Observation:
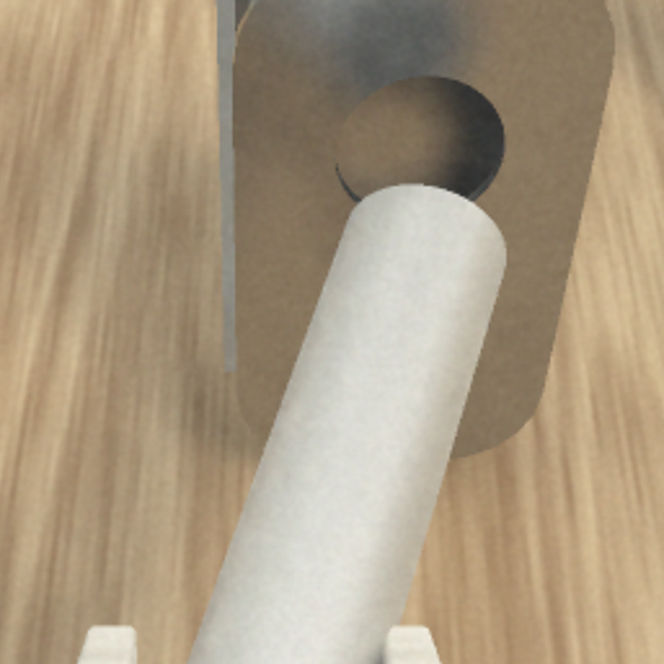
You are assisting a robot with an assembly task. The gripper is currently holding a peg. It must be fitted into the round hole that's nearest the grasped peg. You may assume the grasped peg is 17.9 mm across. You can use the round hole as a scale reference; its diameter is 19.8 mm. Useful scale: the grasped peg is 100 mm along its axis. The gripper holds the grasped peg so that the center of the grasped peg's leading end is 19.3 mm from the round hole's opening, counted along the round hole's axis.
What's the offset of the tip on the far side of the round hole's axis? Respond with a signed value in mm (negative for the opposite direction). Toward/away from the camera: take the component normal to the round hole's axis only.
-1.8

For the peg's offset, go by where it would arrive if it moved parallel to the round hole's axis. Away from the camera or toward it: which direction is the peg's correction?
Away from the camera.

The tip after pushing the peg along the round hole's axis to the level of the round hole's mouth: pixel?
x=414, y=140

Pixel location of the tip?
x=425, y=248

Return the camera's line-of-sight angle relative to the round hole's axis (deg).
36

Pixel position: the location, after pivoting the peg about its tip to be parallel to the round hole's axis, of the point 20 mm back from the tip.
x=437, y=376

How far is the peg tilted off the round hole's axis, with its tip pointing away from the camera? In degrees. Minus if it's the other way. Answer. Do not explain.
-6

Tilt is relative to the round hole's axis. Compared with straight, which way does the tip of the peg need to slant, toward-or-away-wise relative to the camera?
Away from the camera

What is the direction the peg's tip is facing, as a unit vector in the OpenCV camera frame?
[0.30, -0.86, 0.42]

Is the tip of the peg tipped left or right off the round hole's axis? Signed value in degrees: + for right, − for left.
18

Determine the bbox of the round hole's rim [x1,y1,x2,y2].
[335, 76, 505, 222]

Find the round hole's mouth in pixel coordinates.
x=419, y=153

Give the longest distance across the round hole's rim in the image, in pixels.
172

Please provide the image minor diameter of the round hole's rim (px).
143

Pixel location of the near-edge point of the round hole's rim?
x=412, y=77

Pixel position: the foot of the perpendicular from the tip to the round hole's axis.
x=430, y=260
